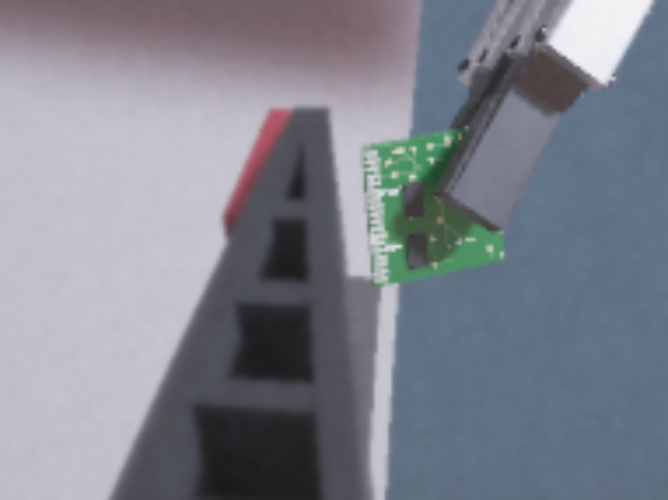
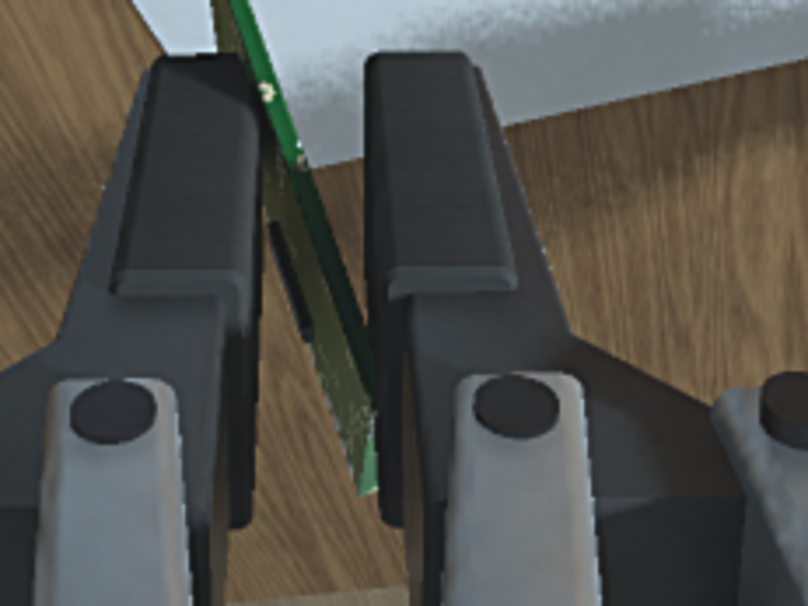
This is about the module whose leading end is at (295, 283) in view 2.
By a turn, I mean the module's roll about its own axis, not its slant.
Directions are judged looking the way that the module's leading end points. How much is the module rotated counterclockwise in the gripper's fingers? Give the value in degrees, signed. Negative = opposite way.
19
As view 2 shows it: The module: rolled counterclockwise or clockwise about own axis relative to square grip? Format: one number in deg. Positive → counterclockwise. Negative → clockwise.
19
